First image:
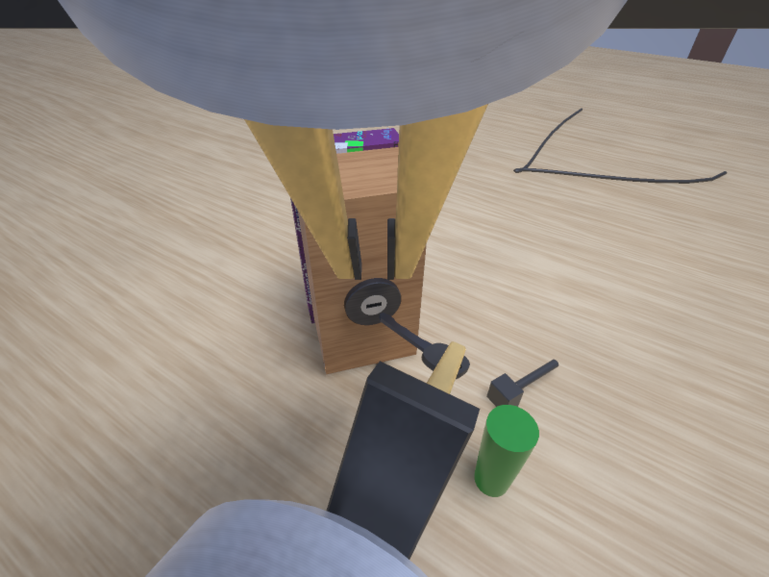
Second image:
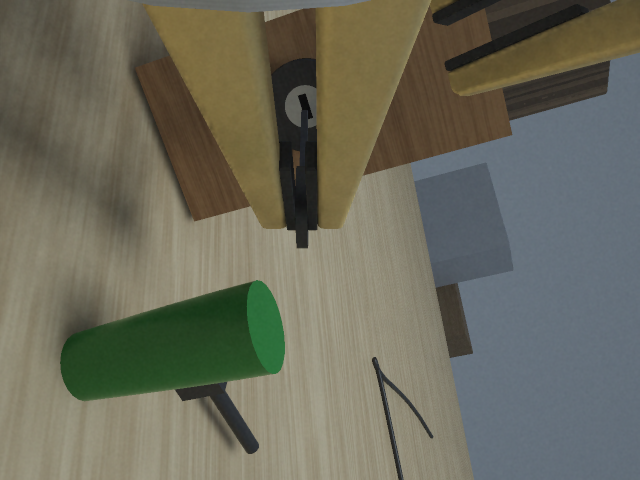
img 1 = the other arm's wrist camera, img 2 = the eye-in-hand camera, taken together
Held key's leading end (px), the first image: (380, 314)
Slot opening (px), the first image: (373, 305)
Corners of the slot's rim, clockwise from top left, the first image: (366, 304), (381, 301), (381, 305), (366, 308)
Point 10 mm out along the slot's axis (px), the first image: (379, 319)
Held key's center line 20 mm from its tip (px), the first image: (412, 337)
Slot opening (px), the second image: (305, 106)
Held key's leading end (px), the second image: (304, 113)
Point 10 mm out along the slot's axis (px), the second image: (299, 111)
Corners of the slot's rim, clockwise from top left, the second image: (297, 95), (305, 93), (313, 117), (305, 120)
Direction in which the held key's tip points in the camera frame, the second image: [0.00, -0.76, 0.65]
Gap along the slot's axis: 8.1 mm
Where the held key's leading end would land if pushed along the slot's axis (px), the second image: (309, 110)
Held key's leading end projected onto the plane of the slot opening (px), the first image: (376, 303)
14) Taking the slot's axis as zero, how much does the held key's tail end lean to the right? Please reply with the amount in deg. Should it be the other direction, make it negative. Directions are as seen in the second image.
+7.8
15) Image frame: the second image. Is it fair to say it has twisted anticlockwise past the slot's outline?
No
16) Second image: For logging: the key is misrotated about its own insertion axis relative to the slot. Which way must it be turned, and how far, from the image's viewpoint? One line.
counterclockwise 20.0 degrees
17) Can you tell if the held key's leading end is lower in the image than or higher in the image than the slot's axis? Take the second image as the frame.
Lower
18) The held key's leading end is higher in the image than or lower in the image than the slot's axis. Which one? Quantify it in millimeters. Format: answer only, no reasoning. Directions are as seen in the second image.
1.0 mm lower
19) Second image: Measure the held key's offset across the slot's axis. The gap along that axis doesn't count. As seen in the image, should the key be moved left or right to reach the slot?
Left
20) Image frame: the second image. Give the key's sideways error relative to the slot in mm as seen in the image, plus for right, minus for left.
+1.3 mm
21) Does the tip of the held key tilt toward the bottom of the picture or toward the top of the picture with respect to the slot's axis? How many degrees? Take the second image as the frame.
29.5° up
